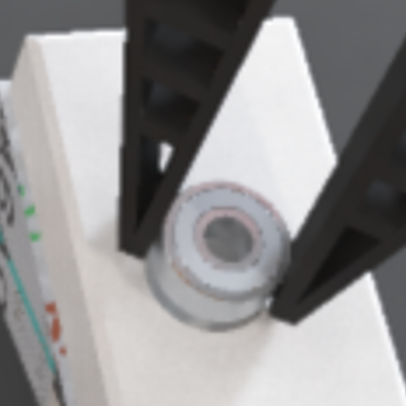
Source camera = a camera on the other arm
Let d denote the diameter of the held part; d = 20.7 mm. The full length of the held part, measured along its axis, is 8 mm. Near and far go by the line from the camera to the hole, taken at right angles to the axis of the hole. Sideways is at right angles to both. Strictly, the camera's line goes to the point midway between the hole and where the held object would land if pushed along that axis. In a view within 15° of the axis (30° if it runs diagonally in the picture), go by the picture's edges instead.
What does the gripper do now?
It's lined up and straight, so guide it straight in.
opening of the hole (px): (210,268)
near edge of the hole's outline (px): (178,320)
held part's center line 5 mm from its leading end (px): (223,246)
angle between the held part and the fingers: 14 deg
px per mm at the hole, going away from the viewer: 5.5
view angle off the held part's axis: 30 deg
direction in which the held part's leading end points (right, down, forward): [-0.27, 0.50, 0.82]
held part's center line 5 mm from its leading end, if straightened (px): (223,246)
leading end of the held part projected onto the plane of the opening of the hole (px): (210,268)
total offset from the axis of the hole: 0 mm
